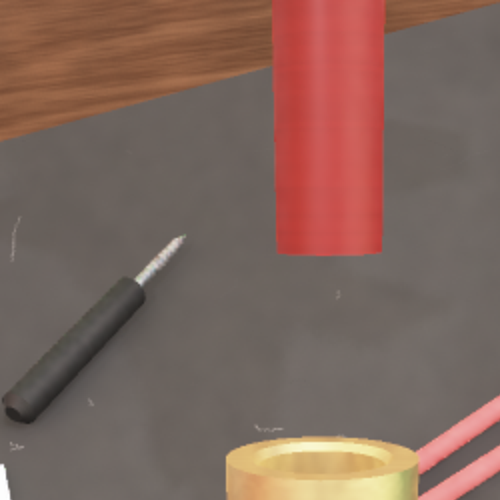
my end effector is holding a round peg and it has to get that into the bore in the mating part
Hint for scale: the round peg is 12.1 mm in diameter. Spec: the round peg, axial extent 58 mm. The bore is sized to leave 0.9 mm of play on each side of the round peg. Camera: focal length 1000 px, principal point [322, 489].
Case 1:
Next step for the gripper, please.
Shift the round peg 1 mm to the left and 11 mm nearer to the camera. Then guide it straight in.
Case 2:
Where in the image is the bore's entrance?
[322, 456]
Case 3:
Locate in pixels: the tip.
[329, 252]
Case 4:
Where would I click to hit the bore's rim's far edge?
[322, 443]
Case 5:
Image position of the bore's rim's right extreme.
[385, 456]
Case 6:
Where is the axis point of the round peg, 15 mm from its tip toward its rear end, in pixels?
[328, 112]
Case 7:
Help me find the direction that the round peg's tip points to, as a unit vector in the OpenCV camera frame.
[0.01, 0.96, 0.29]
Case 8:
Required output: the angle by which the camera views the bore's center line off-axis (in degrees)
77
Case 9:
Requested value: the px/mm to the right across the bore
9.1
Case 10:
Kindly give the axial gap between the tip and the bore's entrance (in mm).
22
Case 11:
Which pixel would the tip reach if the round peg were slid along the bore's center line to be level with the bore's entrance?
[329, 436]
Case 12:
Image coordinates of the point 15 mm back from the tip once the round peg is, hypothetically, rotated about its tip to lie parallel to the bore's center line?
[329, 113]
